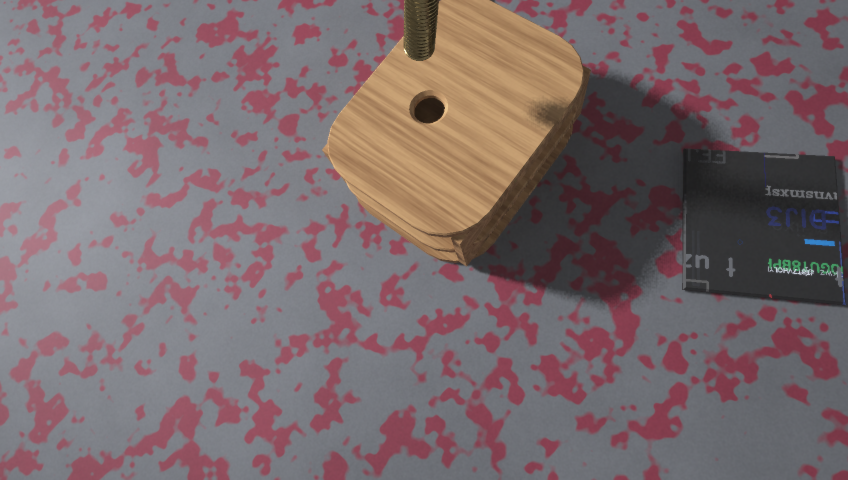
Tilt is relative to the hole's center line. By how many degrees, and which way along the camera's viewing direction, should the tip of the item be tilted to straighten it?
2.8° toward the camera

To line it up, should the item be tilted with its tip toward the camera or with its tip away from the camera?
Tilt it 2.8° with its tip toward the camera.

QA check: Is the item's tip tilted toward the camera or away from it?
The tip is tilted 2.8° away from the camera.

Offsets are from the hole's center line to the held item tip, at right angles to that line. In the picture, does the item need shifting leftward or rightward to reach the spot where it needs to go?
It needs shifting leftward.

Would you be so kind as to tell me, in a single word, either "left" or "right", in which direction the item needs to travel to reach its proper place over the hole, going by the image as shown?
left

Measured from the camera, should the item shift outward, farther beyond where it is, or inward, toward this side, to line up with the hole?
Inward

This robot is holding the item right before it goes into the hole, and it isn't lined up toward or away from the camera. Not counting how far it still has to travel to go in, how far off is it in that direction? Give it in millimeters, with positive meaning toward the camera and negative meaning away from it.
-5 mm

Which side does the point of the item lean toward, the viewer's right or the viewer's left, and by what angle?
The viewer's left, 10.4°

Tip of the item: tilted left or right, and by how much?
Left by 10.4°
